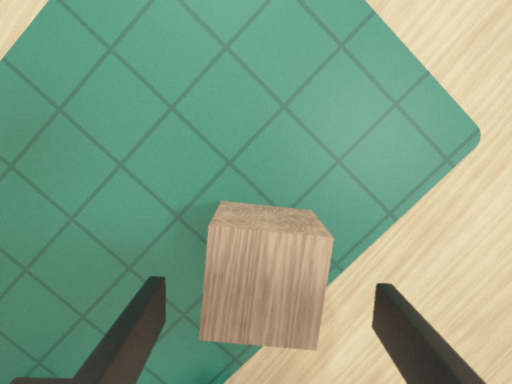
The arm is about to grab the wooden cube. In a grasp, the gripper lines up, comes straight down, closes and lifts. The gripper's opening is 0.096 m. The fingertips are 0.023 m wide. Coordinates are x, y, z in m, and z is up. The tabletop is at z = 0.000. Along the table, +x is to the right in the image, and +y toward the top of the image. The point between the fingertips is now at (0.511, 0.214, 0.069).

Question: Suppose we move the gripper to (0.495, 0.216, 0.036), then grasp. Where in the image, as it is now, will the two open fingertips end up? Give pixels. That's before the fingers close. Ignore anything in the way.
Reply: (152, 265) and (321, 270)

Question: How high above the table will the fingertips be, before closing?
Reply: 0.036 m

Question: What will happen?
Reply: It's held firmly, and lifts cleanly.
